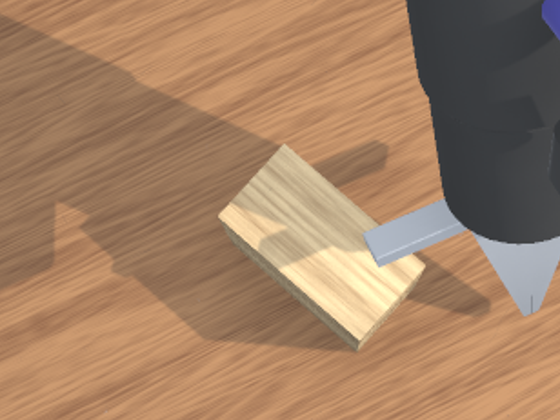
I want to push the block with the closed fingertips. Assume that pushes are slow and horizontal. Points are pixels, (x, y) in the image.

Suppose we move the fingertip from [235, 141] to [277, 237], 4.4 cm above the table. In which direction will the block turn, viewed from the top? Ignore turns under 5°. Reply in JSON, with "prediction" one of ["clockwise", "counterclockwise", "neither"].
{"prediction": "counterclockwise"}

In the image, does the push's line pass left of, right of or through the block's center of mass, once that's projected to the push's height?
Left of it

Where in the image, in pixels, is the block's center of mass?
[322, 253]

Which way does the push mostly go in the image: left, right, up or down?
down
